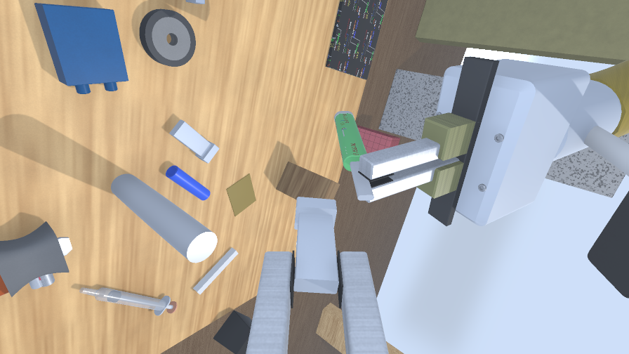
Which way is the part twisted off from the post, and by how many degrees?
Clockwise, 6.9°

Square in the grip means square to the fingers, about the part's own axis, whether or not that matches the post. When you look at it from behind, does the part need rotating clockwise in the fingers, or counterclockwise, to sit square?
counterclockwise

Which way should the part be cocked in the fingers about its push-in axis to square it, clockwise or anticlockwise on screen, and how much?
anticlockwise, 5.4°

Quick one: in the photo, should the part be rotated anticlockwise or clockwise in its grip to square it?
It should be rotated anticlockwise in its grip.

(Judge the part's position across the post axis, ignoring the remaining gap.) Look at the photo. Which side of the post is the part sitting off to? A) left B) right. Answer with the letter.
A

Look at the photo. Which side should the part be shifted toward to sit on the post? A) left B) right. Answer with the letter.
B
